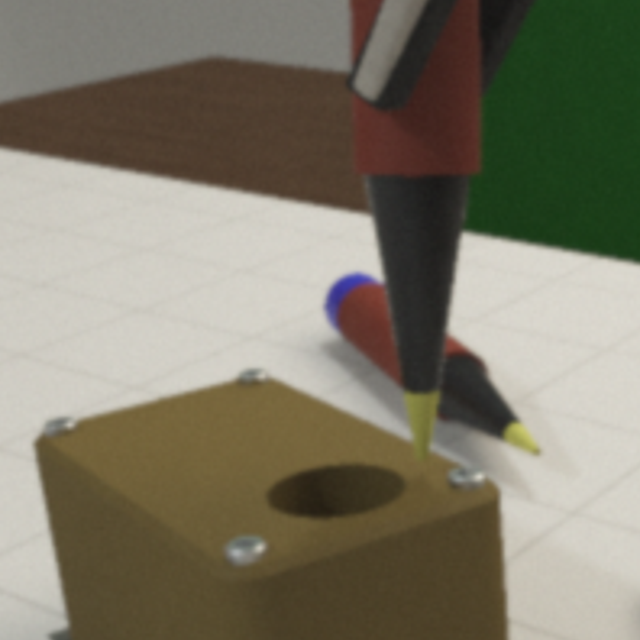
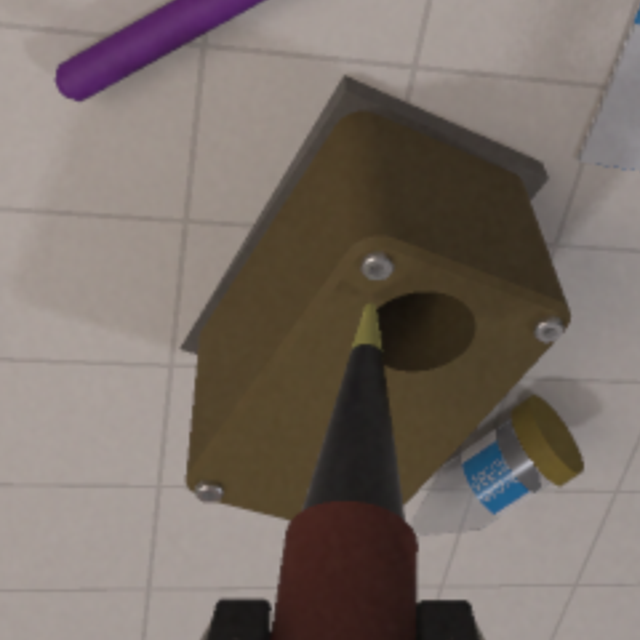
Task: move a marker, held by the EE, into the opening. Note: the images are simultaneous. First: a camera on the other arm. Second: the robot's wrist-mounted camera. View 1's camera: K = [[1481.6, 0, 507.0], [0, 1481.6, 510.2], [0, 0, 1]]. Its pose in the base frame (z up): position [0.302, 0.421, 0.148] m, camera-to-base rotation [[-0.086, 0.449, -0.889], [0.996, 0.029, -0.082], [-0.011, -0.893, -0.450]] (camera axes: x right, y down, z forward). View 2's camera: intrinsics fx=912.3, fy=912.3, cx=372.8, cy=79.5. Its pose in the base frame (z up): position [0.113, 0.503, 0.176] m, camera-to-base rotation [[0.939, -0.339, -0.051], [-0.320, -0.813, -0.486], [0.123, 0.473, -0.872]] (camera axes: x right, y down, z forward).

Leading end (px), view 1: (422, 459)
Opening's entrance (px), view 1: (336, 490)
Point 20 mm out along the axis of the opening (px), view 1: (323, 368)
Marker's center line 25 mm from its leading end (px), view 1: (419, 302)
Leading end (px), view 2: (370, 306)
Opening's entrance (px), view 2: (419, 332)
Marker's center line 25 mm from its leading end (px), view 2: (361, 422)
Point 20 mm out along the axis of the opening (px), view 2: (434, 420)
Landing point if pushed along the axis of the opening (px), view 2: (369, 296)
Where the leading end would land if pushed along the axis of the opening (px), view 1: (423, 474)
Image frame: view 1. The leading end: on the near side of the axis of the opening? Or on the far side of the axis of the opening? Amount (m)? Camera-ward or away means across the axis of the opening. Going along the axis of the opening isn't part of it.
Far side, 0.003 m
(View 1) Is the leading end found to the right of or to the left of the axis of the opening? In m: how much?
Right, 0.014 m
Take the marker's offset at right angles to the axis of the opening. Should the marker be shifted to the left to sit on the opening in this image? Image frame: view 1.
Yes
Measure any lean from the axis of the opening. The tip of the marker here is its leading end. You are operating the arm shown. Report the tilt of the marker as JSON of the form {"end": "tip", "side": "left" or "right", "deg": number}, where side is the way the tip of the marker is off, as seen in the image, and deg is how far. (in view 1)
{"end": "tip", "side": "left", "deg": 4}
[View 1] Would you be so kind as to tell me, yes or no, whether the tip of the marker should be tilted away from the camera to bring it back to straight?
Yes
